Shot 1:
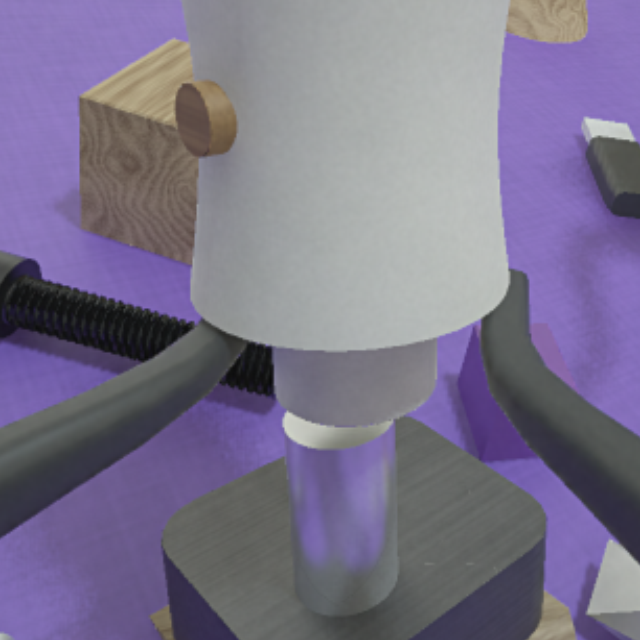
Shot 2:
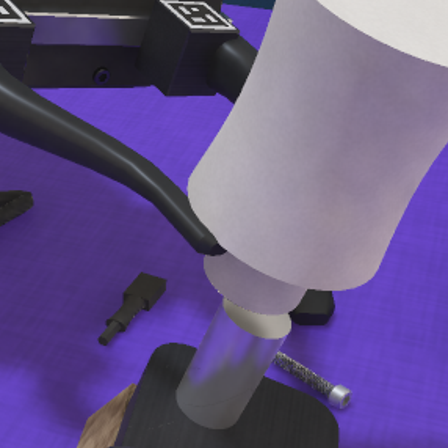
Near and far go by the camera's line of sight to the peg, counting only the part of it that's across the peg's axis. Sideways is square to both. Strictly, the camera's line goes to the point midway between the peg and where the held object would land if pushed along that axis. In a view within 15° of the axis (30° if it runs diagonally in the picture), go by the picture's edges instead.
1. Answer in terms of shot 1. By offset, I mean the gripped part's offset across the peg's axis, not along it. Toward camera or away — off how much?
4 mm toward the camera.

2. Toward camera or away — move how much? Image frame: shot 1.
4 mm away from the camera.

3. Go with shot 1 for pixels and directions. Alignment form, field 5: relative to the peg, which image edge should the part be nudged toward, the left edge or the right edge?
Left edge

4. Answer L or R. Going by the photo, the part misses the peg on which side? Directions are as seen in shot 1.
R
